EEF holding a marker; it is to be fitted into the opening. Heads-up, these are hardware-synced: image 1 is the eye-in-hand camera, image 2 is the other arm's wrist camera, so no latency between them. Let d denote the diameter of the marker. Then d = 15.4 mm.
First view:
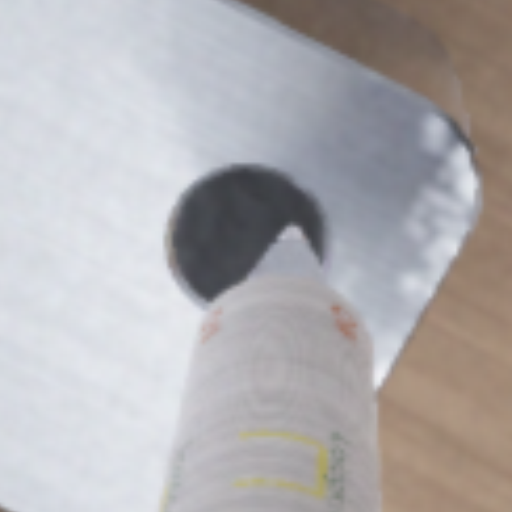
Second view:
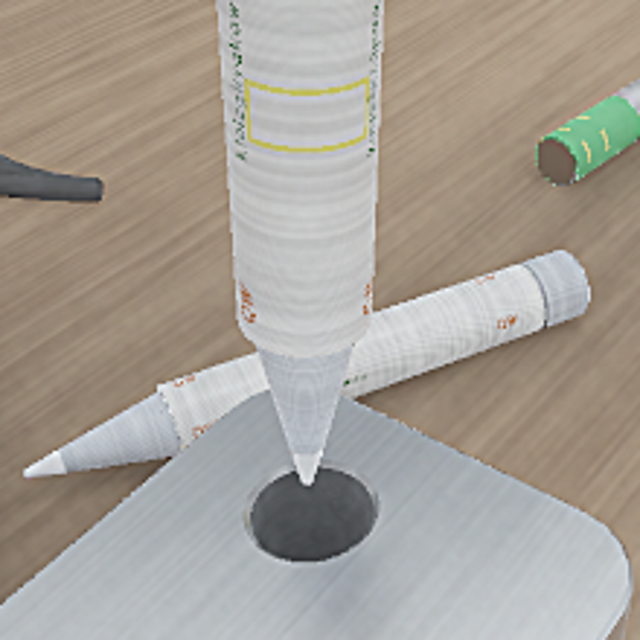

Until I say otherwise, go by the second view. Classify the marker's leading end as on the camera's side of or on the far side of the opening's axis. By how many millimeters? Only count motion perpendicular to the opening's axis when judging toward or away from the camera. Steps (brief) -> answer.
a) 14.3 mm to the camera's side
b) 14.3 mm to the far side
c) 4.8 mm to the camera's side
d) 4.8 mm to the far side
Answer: The second view: leading end at (307, 480), opening at (311, 508)
The first view: leading end at (293, 232), opening at (248, 245)
Let g be the gap along the axis, d the offset away from the second view's camera, and s the offset to the right in the second view
s ≈ -0.1 mm
In the second view it looks 3.8 mm out along the axis: 0.66 g + 0.75 d = 3.8
In the first view it looks -2.5 mm out along the axis: 0.32 g - 0.52 d + 0.79 s = -2.5
Solving: g = 0.3 mm, d = 4.8 mm
So: d
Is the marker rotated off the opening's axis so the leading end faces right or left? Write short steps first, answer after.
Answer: Leading end at (307, 480)
50 mm back along its center line: (302, 146)
If it were straight, that would be at (261, 149)
The difference has a component of 41.3 px right
At about 9.87 px/mm, that's 41.3 / 9.87 = 4.2 mm
Its tail end leans asin(4.2 / 50) = 5° that way, so its leading end points left
So: Left
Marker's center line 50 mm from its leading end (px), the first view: (271, 500)
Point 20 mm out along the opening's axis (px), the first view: (228, 314)
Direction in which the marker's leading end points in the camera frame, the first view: [0.06, -0.34, 0.94]
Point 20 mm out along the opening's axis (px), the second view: (296, 397)
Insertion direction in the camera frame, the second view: [0.00, 0.74, 0.67]
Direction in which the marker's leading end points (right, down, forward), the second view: [-0.08, 0.75, 0.66]
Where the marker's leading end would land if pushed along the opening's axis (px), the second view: (307, 481)
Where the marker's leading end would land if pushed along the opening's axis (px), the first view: (293, 231)
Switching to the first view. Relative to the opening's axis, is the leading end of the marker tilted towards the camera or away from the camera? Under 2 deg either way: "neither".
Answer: Towards
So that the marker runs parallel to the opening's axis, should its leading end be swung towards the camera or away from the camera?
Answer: Away
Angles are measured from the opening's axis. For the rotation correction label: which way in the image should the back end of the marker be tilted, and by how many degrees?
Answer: Left, 3°
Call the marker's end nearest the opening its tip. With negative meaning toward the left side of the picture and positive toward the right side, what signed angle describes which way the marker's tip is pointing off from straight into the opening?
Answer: -3°
